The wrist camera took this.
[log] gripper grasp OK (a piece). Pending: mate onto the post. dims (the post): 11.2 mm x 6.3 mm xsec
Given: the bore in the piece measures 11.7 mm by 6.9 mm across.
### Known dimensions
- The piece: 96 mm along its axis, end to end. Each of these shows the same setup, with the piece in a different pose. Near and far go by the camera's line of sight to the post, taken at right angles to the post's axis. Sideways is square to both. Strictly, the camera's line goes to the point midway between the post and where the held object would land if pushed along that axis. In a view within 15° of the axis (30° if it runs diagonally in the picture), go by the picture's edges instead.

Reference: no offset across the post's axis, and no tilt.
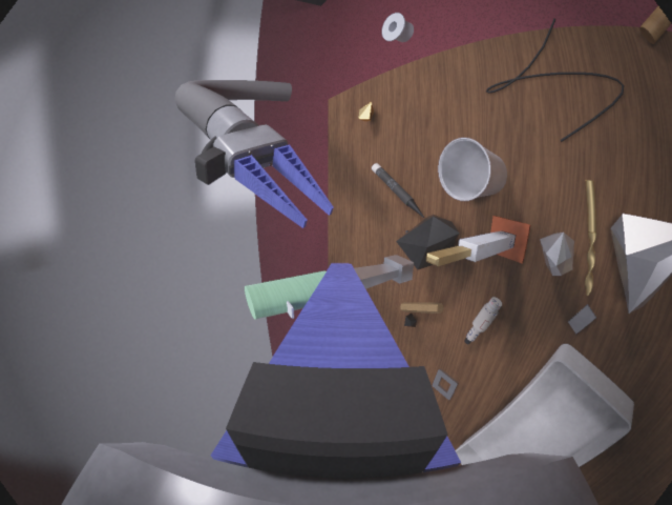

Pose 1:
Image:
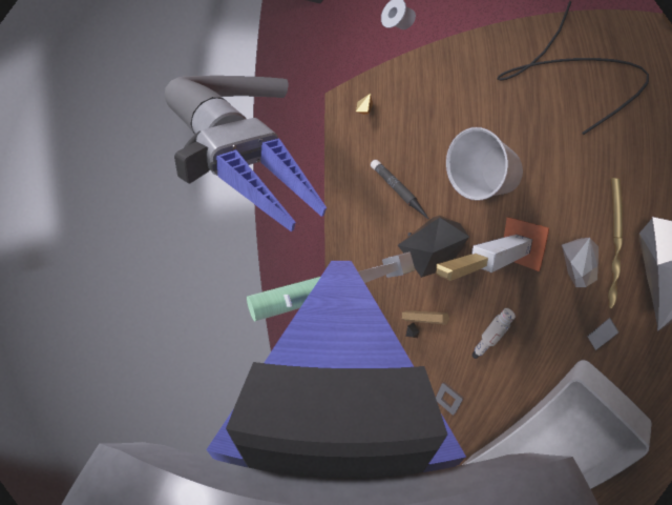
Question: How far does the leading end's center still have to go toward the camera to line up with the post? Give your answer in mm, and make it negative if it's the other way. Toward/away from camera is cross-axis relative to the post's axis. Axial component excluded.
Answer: 24.7

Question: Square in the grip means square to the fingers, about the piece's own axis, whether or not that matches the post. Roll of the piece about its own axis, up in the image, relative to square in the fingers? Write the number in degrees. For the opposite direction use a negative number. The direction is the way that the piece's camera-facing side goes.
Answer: 27

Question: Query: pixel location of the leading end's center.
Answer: [404, 263]

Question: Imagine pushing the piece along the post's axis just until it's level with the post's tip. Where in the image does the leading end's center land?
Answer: [409, 261]

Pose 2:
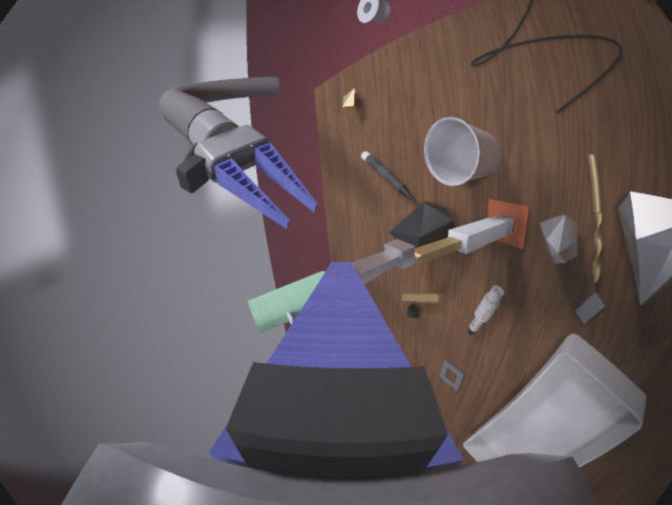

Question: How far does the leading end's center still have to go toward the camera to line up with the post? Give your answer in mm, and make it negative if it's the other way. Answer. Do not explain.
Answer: -3.5

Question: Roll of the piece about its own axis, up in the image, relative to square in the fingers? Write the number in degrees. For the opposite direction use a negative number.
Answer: 0

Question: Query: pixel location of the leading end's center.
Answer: [405, 250]

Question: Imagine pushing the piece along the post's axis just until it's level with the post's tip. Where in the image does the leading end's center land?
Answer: [414, 248]

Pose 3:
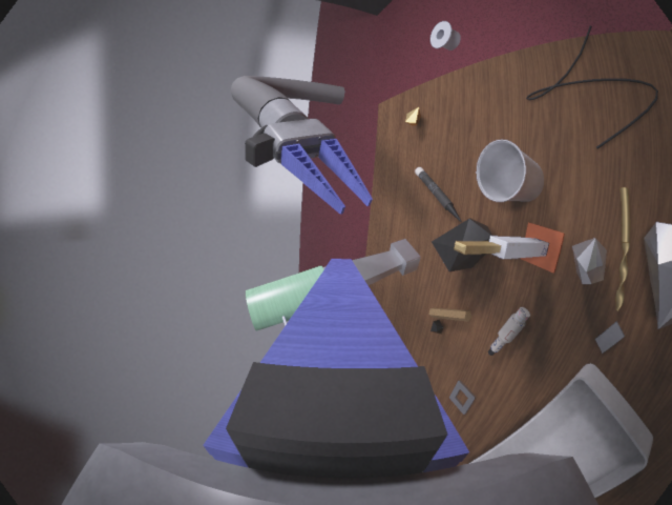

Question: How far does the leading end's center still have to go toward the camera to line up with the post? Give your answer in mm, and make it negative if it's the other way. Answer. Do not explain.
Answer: -3.0

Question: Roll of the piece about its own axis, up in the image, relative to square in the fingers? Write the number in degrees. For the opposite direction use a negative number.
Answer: -25

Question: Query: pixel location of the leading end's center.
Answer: [411, 254]

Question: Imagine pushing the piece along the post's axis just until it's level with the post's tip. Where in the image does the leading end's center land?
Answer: [461, 252]

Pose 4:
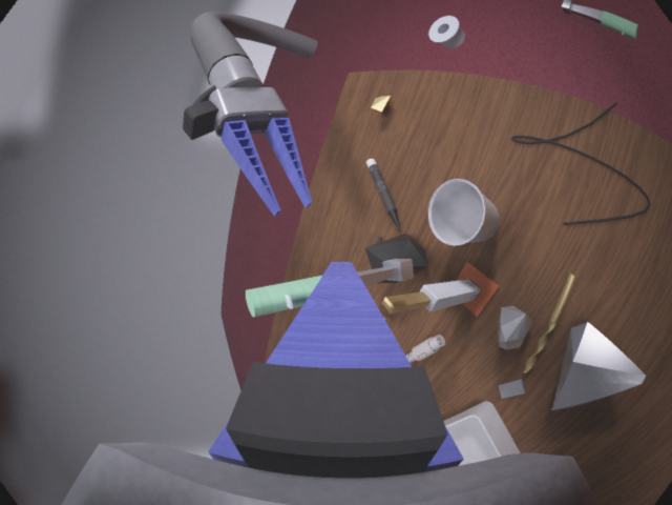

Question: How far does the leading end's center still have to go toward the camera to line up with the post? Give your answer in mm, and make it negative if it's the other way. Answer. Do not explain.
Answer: -21.6

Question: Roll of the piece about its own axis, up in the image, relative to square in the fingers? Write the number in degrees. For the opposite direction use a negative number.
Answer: 18

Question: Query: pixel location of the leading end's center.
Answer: [403, 268]

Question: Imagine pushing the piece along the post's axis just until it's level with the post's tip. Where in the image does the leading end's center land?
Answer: [406, 268]

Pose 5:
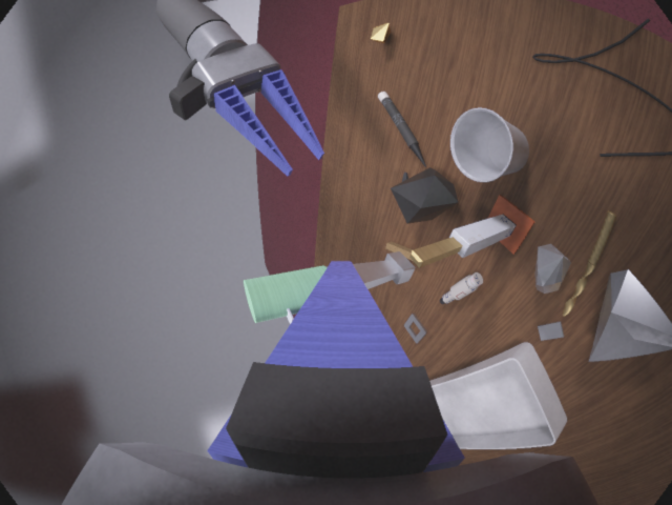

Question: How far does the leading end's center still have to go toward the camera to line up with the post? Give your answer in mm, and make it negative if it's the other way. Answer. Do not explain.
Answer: -0.8

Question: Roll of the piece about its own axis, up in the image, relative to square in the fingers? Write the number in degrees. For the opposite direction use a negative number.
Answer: -21

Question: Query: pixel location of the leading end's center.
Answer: [404, 266]

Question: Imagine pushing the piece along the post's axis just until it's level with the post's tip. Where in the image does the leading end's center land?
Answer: [415, 261]

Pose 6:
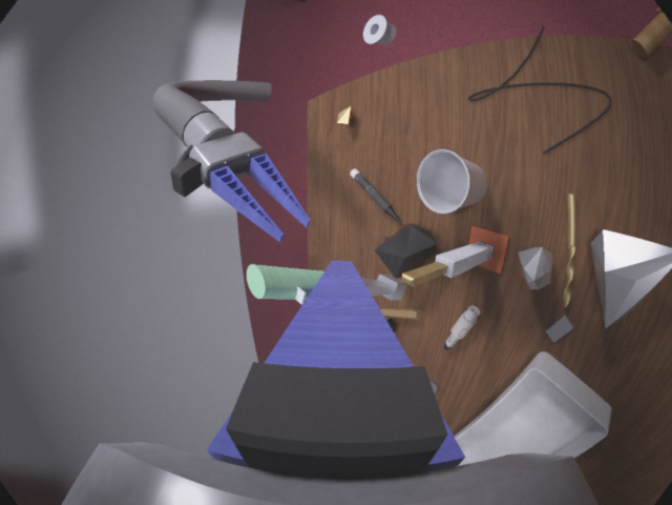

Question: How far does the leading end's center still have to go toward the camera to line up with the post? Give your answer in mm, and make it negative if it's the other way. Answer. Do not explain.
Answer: -2.1

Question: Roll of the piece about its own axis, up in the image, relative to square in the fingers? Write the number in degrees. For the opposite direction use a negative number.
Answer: -1

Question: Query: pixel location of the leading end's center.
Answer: [395, 287]

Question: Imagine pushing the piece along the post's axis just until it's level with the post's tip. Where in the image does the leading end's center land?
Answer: [409, 282]

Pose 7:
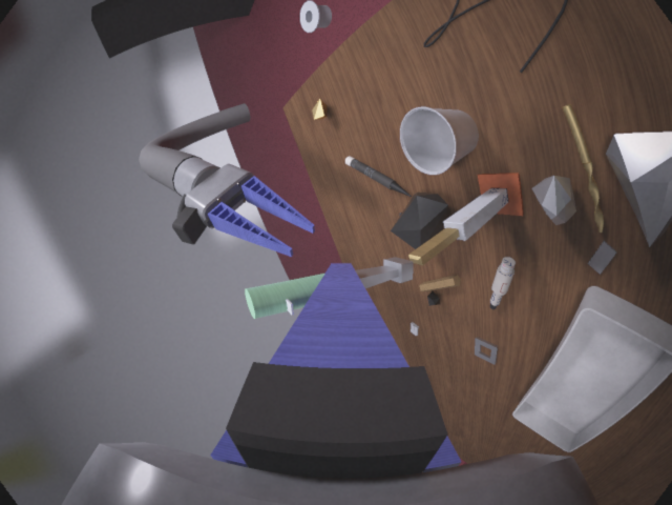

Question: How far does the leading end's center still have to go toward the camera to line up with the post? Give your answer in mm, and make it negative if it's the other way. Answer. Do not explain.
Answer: 0.1

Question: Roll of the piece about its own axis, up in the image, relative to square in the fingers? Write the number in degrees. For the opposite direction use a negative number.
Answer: 8

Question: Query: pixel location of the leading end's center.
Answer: [403, 268]

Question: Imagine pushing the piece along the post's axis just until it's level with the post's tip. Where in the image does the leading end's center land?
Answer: [413, 260]
